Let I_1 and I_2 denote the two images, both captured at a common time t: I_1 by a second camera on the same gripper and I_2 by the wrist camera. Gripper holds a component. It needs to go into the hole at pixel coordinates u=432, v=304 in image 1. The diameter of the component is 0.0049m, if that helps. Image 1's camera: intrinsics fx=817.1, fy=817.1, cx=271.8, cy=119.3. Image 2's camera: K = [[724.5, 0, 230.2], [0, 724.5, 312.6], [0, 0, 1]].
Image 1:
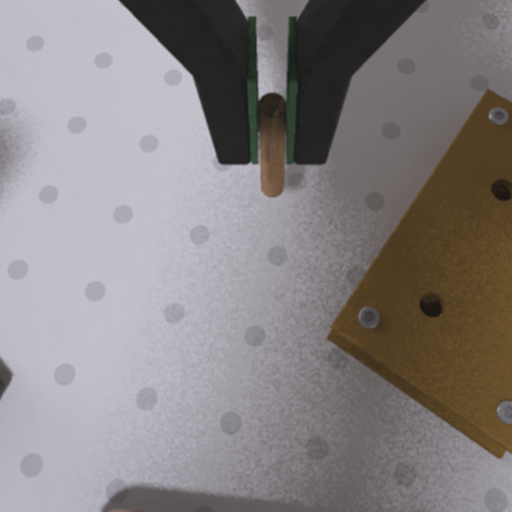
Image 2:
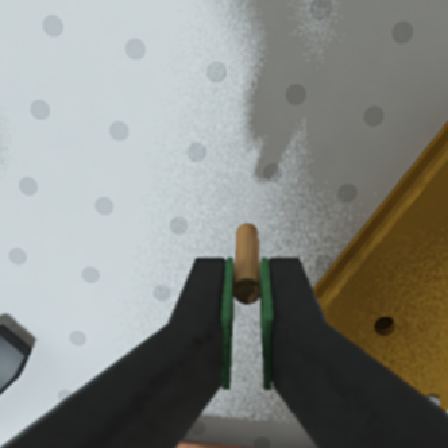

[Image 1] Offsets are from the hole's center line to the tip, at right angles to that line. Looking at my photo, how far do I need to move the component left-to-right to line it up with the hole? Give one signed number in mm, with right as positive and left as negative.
+38.3 mm
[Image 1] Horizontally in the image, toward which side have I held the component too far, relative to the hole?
The left.
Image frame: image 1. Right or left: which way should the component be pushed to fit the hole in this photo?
It should be pushed to the right.
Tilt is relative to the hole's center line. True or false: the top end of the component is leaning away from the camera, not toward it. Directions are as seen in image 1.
True
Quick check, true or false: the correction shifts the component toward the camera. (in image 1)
True
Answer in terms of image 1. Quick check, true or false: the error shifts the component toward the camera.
False
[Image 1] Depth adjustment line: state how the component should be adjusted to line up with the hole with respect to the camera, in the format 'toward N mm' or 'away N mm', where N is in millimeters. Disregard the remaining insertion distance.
toward 12.3 mm
